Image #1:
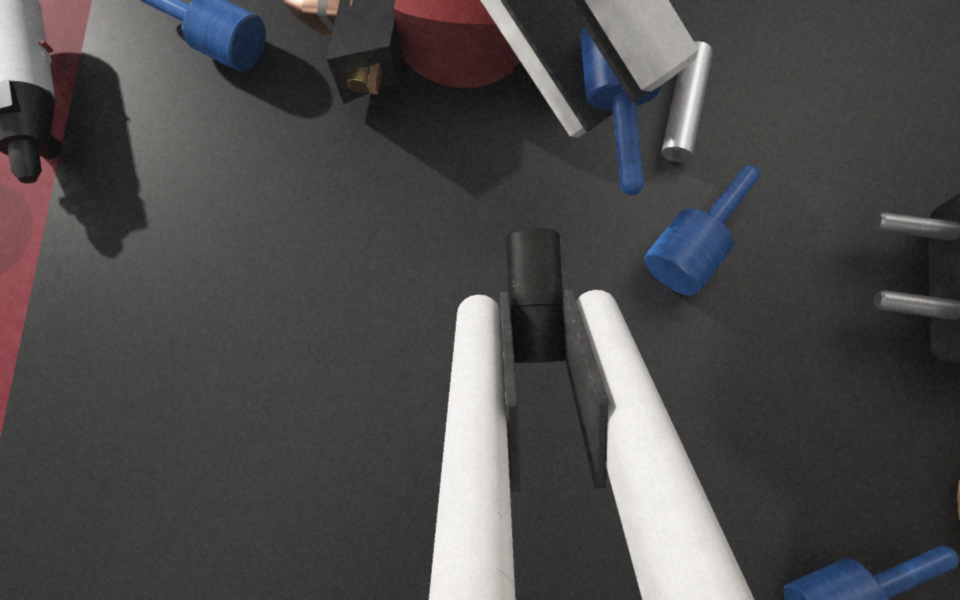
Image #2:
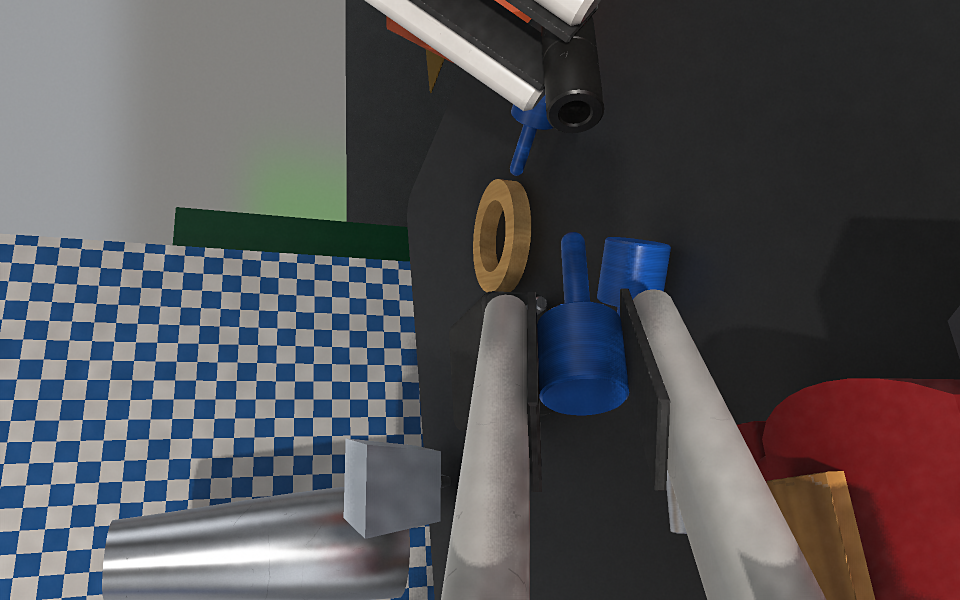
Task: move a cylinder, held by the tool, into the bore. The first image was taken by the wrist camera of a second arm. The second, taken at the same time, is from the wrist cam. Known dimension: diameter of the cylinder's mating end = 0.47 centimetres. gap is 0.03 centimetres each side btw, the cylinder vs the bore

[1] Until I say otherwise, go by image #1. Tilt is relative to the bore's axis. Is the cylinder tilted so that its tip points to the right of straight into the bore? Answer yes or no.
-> yes
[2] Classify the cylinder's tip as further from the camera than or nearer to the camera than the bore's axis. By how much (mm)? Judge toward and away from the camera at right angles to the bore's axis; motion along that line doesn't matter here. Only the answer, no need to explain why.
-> 12.0 mm further
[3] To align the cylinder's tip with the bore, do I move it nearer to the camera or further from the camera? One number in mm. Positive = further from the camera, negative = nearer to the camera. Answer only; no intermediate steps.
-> -12.0
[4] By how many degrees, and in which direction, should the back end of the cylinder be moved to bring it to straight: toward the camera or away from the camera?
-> 1.6°, away from the camera
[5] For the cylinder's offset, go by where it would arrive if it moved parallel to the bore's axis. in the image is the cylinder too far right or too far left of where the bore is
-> too far right
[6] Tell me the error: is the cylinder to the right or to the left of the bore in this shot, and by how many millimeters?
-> To the right, 19.7 millimeters
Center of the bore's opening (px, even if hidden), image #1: (532, 233)
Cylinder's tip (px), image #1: (632, 194)
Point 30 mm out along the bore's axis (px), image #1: (525, 80)
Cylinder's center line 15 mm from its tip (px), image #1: (626, 122)
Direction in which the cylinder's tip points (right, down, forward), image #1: [0.07, 0.99, -0.09]
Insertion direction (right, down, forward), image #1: [0.04, 0.99, -0.12]
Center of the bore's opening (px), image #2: (575, 113)
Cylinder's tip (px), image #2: (572, 234)
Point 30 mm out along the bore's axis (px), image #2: (588, 253)
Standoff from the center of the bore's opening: 9.1 mm
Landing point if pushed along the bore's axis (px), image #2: (569, 199)
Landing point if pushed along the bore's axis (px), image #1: (635, 238)
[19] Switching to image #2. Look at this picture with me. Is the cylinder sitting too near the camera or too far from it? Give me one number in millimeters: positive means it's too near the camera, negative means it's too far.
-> -22.9 mm
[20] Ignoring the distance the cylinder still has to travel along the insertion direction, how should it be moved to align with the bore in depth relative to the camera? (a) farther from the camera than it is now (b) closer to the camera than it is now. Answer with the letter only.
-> b
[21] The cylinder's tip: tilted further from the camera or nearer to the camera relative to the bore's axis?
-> Further
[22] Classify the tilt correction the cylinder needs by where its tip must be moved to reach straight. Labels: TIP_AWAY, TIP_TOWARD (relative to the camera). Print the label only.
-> TIP_TOWARD
